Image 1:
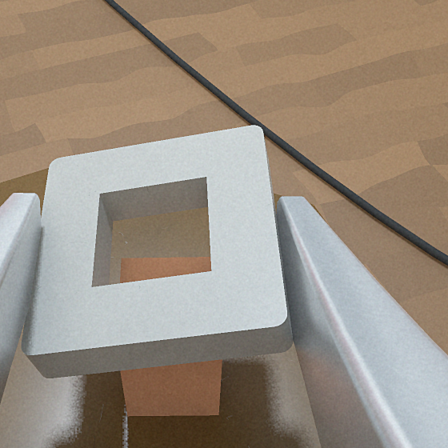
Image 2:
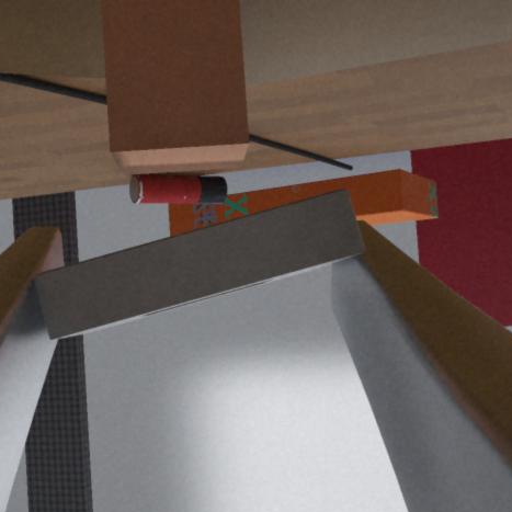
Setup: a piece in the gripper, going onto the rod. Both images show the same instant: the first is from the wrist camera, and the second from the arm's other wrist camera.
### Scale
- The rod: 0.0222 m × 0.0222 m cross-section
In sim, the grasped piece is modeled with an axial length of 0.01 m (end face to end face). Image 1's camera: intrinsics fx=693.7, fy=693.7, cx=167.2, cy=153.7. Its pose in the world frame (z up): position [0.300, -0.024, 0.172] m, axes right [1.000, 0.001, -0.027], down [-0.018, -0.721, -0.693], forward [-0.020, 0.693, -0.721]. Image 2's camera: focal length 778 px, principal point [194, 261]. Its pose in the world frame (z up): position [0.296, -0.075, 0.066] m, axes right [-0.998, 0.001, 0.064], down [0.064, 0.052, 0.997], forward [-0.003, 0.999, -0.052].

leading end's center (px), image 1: [163, 257]
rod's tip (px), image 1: [169, 299]
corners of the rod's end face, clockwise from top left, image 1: [121, 258], [217, 256], [223, 344], [116, 346]
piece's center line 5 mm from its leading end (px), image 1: [157, 243]
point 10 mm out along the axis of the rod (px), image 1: [168, 273]
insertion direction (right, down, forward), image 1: [0.03, 0.69, 0.72]
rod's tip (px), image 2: [180, 160]
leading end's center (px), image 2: [191, 244]
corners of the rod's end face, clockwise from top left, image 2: [109, 152], [249, 143], [241, 167], [122, 175]
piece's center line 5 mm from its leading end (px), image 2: [199, 272]
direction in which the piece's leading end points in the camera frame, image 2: [-0.27, -0.96, 0.06]
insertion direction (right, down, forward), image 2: [-0.06, -1.00, 0.05]
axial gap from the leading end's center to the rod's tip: 14.6 mm
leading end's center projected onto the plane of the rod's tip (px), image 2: [186, 161]
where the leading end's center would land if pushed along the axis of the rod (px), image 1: [165, 296]
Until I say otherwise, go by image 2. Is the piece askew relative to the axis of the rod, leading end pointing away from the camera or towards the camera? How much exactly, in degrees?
away, 1 deg
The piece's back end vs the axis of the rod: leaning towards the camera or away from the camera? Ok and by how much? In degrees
towards, 1 deg
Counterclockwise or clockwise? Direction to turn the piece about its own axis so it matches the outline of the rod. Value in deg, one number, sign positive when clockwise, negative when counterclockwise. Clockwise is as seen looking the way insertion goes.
0
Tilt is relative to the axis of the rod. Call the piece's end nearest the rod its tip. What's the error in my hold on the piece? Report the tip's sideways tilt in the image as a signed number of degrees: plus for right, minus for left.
-12°
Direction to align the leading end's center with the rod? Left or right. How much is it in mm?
left, 0.9 mm
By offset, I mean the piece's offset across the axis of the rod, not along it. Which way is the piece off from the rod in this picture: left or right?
right
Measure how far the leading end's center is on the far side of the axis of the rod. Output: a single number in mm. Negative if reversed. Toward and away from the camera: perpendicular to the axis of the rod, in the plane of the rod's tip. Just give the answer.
0.7
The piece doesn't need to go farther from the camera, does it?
No, it doesn't.
